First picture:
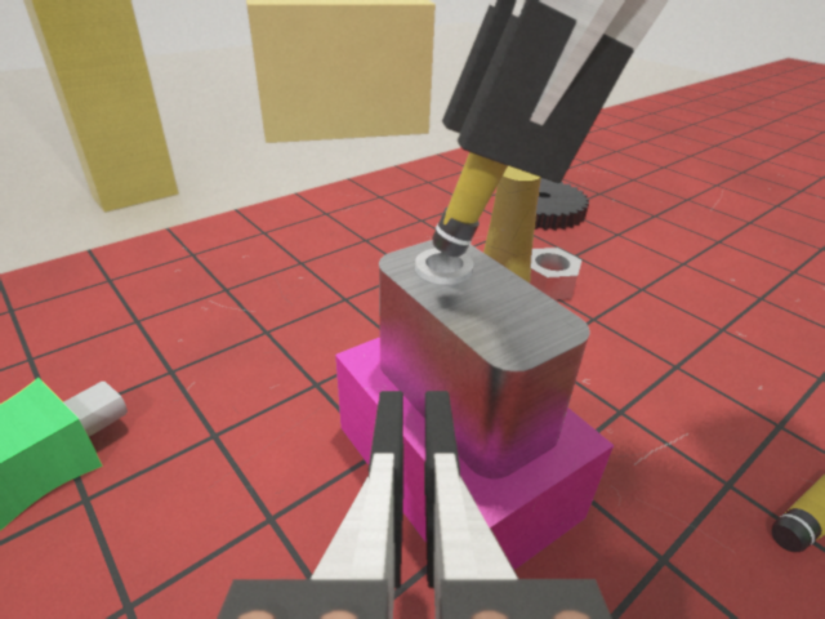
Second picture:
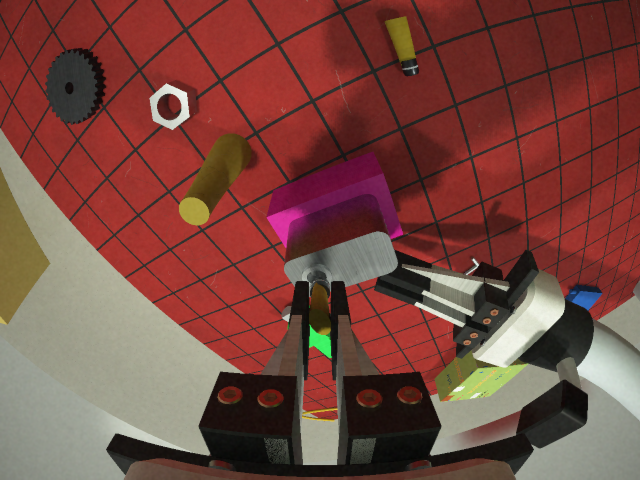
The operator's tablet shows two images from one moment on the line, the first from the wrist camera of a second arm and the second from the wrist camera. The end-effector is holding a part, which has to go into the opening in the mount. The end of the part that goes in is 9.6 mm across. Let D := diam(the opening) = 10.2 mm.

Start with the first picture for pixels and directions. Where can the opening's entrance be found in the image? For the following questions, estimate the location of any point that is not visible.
(444, 262)

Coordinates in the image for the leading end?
(447, 248)

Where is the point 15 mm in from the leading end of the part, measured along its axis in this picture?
(471, 196)

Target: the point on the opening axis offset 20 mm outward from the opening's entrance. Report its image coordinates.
(449, 191)

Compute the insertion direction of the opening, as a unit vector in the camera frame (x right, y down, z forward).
[-0.03, 0.80, 0.60]

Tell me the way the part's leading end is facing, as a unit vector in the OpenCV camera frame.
[-0.37, 0.79, 0.50]

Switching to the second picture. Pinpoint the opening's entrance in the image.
(316, 277)

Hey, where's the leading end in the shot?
(320, 284)

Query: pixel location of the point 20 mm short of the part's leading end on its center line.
(320, 304)

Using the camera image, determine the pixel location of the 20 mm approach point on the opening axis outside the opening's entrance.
(316, 307)

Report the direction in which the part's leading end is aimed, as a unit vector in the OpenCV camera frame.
[0.00, -0.29, 0.96]

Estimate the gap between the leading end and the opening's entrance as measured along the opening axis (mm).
5.0

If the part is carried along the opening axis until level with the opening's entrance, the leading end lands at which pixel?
(319, 277)

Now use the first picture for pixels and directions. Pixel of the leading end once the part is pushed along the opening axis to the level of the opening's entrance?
(445, 265)

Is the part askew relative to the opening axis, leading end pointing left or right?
Left

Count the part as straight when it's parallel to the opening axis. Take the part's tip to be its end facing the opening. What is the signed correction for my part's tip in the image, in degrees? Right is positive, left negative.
19°

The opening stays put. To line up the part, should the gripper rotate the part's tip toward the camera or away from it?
Rotate the tip 6° away from the camera.

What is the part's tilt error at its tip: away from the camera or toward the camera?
The tip is off by 6° toward the camera.

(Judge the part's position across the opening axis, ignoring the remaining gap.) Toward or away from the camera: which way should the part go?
Away from the camera

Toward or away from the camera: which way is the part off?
Toward the camera

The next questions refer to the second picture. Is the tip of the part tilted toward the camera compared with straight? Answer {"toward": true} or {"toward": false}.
{"toward": false}

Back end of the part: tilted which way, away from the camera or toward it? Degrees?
Toward the camera, 20°

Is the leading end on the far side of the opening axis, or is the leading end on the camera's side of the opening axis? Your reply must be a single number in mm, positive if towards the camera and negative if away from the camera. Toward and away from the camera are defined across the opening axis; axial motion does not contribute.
-0.1
